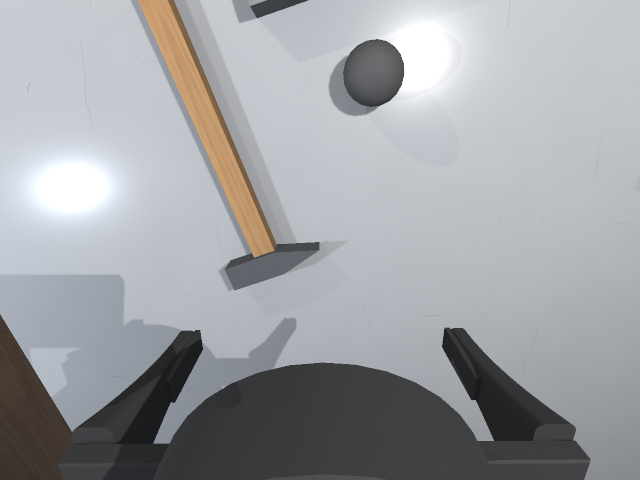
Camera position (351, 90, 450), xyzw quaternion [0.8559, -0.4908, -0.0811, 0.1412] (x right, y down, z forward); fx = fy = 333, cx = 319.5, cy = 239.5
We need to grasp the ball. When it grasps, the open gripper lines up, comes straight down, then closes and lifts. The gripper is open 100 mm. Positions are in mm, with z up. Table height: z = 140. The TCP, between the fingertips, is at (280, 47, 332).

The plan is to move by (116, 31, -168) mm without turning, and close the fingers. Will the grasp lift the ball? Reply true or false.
true
